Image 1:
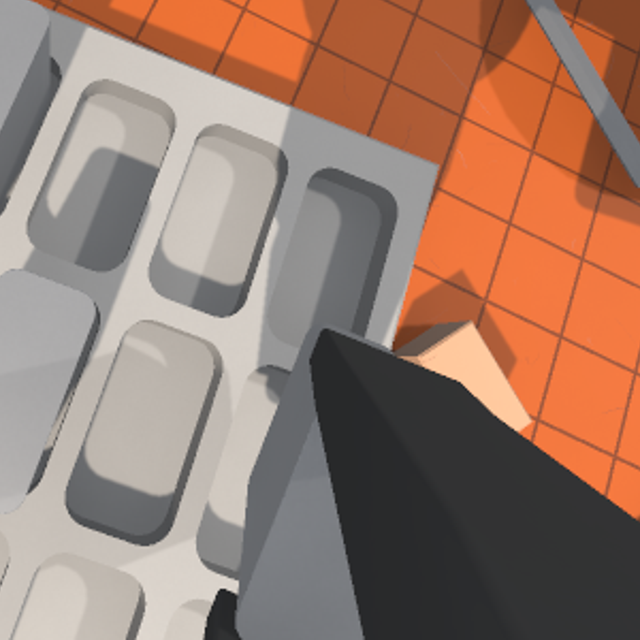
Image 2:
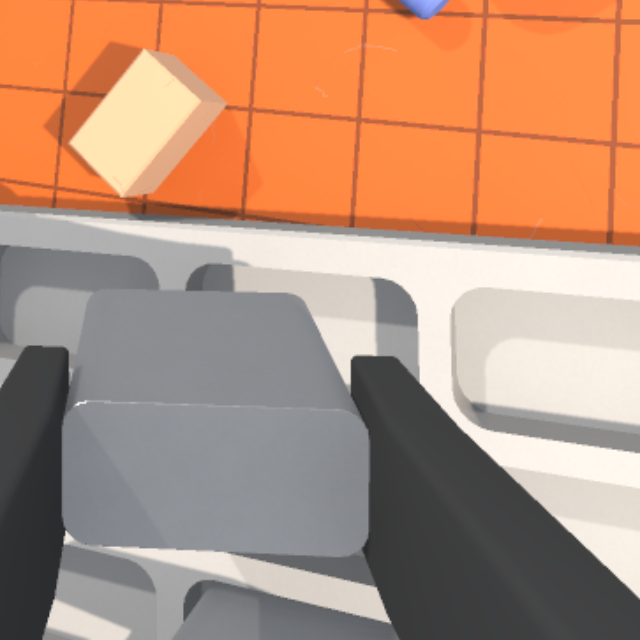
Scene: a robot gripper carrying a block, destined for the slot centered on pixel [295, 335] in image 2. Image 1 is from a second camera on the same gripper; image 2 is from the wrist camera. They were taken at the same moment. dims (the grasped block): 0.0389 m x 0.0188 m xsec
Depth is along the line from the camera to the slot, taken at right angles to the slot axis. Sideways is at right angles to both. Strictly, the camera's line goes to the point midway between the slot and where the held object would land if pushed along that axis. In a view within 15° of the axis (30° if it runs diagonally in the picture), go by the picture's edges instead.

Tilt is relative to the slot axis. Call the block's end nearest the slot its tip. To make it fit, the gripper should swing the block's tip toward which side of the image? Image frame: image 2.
Right

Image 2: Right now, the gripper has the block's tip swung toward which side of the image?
Left

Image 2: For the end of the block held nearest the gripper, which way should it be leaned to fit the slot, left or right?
left

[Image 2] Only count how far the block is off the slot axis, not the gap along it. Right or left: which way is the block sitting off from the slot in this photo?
left

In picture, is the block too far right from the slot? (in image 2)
No

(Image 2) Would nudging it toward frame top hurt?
Yes

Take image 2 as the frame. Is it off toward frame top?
Yes

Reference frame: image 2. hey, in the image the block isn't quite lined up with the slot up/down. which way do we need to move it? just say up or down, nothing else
down

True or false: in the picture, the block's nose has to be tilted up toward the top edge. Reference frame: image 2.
False
